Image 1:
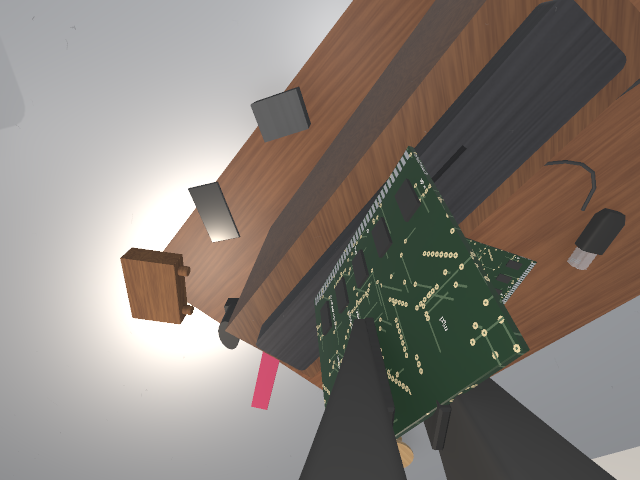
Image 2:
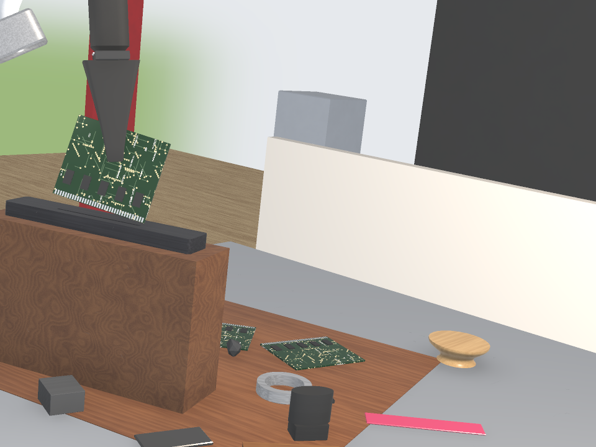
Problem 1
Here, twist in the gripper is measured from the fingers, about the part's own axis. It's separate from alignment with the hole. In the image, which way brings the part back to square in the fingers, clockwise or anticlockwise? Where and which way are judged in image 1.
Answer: anticlockwise
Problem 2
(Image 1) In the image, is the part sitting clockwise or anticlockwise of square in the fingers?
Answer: clockwise
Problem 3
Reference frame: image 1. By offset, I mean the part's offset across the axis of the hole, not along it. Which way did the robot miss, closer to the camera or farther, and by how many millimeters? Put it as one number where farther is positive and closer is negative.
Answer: -3 mm
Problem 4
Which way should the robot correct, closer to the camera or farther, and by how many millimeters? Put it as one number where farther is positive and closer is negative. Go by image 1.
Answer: +3 mm
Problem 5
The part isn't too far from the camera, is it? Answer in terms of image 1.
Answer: No, it isn't.
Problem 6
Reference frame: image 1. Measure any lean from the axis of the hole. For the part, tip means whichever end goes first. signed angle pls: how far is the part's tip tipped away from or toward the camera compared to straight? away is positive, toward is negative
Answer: -16°
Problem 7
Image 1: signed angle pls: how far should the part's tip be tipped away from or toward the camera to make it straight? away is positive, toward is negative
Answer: +16°
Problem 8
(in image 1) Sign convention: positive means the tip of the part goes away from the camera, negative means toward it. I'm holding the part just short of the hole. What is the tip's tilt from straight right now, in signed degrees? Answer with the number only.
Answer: -16
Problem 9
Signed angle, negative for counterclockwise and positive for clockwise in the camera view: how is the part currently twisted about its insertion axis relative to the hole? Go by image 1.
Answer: -14°
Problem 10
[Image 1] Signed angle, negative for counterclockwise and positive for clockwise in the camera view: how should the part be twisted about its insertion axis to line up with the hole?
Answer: 14°
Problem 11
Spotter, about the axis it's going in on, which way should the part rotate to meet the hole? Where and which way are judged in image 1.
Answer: Clockwise
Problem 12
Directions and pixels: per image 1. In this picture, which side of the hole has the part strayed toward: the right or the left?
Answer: It has strayed toward the left.
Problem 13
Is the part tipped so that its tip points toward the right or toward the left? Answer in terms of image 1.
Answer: Its tip points toward the left.
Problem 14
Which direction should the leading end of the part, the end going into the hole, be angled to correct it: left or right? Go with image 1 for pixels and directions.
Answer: right
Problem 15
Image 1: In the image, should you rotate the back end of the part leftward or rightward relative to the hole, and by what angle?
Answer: Leftward, 7°
